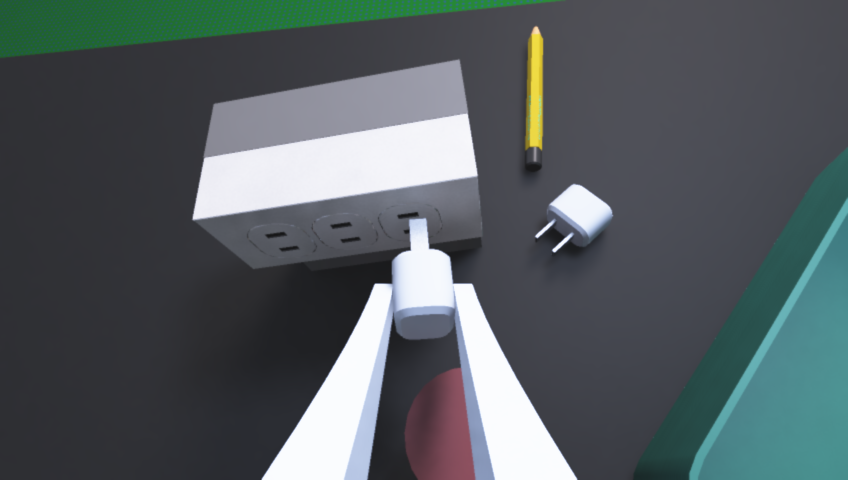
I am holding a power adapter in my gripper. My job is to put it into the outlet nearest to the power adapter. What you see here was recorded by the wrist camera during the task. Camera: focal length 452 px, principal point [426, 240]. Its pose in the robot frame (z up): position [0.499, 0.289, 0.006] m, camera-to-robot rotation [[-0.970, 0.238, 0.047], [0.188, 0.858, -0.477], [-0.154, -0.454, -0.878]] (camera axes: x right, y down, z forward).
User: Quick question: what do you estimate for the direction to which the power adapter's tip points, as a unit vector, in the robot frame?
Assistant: [-0.11, -0.99, -0.02]
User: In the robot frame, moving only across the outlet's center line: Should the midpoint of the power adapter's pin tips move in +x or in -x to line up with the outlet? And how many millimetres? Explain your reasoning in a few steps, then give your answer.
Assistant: Move right ≈ -2.6 mm, along [-0.98, 0.11, -0.14]
Move away from the camera ≈ 5.9 mm, along [0.14, -0.02, -0.99]
x: -2.6 × -0.98 + 5.9 × 0.14 = 3.4 mm
Final answer: 3.4 mm +x
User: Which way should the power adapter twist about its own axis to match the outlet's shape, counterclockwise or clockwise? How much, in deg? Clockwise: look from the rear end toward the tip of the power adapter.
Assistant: 9° counterclockwise
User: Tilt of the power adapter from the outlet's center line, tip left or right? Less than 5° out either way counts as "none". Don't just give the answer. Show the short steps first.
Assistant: Tip at [417, 227]
30 mm back along its center line: [423, 299]
If it were straight, that would be at [423, 300]
The difference has a component of 0.3 px left
At about 2.8 px/mm, that's 0.3 / 2.8 = 0.1 mm
Its rear end leans asin(0.1 / 30) = 0° that way
Final answer: none
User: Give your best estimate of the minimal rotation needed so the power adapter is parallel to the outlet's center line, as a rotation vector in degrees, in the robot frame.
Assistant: [-1, 0, 0]
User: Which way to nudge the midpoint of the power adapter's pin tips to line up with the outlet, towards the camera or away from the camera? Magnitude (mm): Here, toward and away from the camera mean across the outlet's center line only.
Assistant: 5.9 mm away
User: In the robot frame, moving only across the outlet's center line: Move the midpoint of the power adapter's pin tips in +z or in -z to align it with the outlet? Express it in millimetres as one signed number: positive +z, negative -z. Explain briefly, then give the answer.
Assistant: Move right ≈ -2.6 mm, along [-0.98, 0.11, -0.14]
Move away from the camera ≈ 5.9 mm, along [0.14, -0.02, -0.99]
z: -2.6 × -0.14 + 5.9 × -0.99 = -5.5 mm
Final answer: -5.5
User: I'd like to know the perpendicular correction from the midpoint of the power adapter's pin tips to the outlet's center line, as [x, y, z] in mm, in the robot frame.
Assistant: [3.4, -0.4, -5.4]
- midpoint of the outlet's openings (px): [411, 223]
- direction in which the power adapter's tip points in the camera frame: [-0.07, -0.87, 0.49]
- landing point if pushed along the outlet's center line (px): [416, 215]
